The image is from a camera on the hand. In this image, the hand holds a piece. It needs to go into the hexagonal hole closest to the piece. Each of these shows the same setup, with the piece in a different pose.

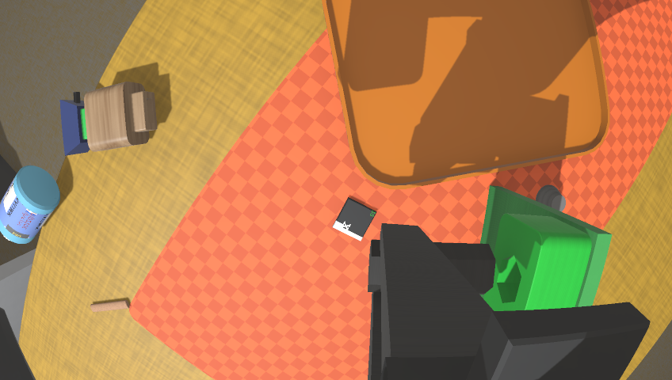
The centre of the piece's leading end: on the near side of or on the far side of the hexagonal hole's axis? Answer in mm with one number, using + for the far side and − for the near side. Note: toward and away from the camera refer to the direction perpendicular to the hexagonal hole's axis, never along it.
3

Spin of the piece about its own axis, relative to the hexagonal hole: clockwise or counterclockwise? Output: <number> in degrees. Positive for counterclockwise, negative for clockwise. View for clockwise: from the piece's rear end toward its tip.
12

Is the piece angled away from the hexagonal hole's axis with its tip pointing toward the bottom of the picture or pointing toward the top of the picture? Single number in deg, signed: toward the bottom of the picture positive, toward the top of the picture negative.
-1

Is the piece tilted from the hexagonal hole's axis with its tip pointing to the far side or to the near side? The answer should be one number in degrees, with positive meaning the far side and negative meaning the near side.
-5

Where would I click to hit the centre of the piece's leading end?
(486, 269)

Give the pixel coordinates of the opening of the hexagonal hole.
(508, 279)

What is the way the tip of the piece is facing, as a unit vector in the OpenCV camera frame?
[1.00, 0.05, -0.07]

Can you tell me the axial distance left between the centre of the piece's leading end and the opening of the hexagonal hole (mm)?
10 mm

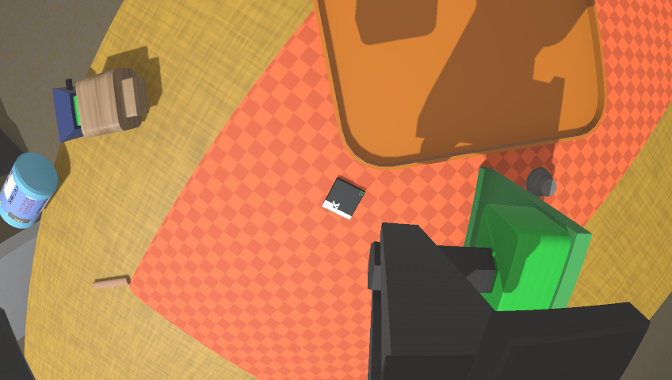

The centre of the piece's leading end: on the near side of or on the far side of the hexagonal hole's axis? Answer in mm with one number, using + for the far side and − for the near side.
0

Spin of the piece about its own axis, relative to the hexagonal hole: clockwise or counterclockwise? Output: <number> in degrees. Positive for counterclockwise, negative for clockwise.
0

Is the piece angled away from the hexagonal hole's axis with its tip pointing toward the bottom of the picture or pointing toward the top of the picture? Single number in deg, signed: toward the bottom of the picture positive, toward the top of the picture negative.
0

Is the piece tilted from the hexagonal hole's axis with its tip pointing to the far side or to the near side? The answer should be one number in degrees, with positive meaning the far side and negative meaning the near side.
0

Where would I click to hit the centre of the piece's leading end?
(484, 270)

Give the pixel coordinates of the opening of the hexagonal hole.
(486, 270)

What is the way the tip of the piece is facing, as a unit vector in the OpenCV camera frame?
[1.00, 0.08, 0.01]

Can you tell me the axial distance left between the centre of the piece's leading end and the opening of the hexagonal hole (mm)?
1 mm

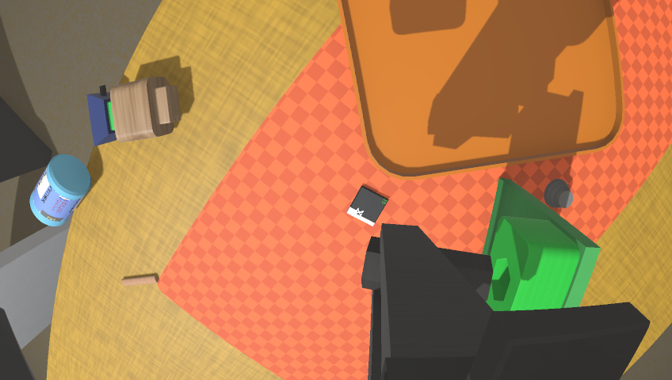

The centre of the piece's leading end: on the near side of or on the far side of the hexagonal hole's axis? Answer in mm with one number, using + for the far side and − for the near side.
-15

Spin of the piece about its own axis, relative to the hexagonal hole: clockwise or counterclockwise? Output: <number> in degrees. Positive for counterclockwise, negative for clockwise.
20

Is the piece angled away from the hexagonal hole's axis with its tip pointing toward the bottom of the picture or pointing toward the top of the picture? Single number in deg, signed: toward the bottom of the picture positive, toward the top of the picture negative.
5

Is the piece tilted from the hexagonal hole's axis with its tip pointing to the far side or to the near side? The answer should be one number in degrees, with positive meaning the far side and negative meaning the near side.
-8

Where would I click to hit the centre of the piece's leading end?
(485, 281)

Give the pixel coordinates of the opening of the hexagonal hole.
(500, 279)

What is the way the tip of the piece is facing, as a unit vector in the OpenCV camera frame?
[0.96, 0.16, -0.21]

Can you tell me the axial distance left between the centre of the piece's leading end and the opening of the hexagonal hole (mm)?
14 mm

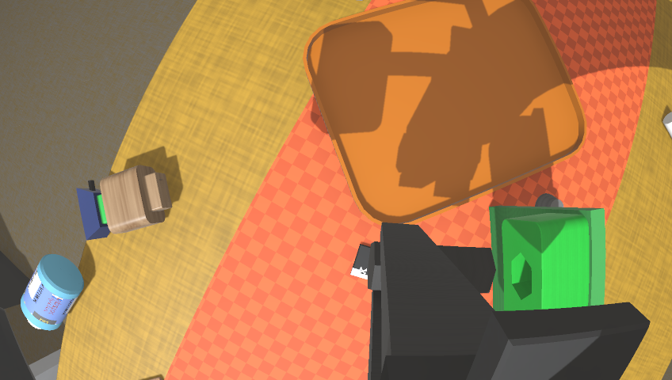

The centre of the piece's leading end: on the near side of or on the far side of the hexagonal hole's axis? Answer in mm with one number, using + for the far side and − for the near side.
-2

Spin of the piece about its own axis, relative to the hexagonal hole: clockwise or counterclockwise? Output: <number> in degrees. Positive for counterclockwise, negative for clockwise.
-18

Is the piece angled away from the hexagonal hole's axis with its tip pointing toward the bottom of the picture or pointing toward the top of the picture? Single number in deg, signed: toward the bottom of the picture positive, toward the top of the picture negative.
9

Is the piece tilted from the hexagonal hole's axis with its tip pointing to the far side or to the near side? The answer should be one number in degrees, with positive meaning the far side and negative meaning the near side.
4

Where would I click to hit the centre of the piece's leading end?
(484, 270)

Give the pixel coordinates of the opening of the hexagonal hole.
(521, 276)

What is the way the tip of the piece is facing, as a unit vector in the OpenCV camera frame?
[1.00, 0.08, 0.01]

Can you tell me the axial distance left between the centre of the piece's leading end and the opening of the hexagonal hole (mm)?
19 mm
